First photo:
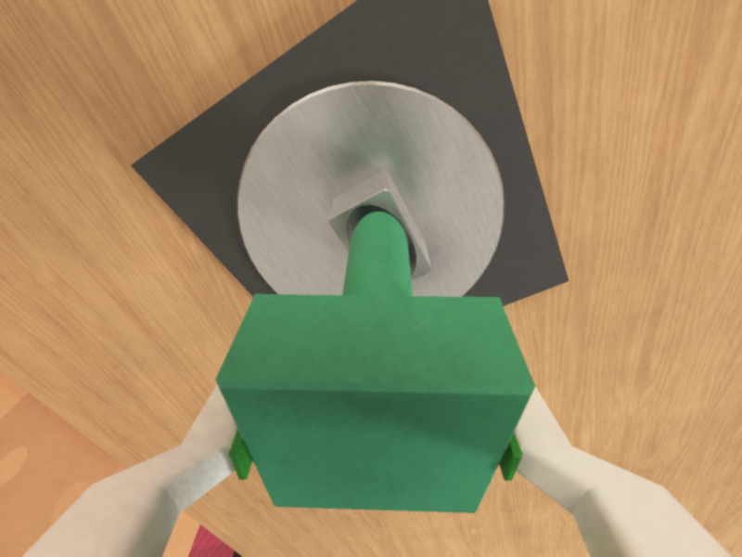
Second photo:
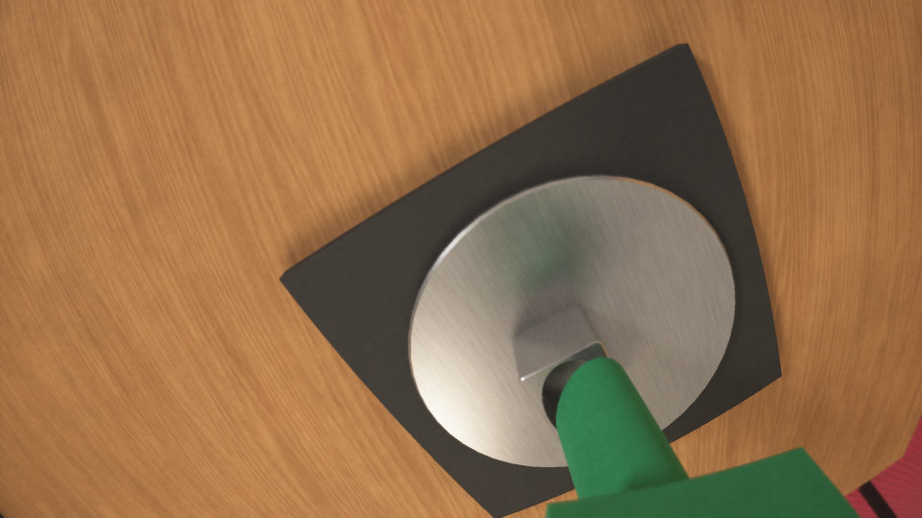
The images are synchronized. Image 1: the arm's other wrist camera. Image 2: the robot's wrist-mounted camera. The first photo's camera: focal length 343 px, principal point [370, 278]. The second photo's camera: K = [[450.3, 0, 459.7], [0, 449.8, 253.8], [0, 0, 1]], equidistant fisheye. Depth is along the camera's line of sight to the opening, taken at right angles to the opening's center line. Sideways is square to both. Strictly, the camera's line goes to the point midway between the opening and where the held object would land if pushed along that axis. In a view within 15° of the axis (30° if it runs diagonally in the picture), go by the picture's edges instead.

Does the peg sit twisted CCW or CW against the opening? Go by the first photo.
It sits twisted 29° CW.
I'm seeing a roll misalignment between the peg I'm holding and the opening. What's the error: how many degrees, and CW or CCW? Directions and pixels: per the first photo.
29° CW
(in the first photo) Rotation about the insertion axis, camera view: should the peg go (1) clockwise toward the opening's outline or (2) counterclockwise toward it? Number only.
2
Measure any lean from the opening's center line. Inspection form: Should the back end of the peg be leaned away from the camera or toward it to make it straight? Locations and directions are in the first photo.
The back end should be leaned 3° toward the camera.
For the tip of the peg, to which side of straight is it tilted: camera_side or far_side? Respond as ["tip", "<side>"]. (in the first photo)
["tip", "camera_side"]
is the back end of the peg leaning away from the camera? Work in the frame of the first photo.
yes
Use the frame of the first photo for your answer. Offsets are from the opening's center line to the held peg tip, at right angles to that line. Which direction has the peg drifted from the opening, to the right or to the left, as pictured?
It has drifted to the left.
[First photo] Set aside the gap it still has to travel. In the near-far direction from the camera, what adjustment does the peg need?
Move it nearer the camera.
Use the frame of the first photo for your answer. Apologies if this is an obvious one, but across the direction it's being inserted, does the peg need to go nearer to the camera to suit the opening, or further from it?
nearer
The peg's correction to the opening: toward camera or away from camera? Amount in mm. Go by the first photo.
Toward camera, 1.5 mm.
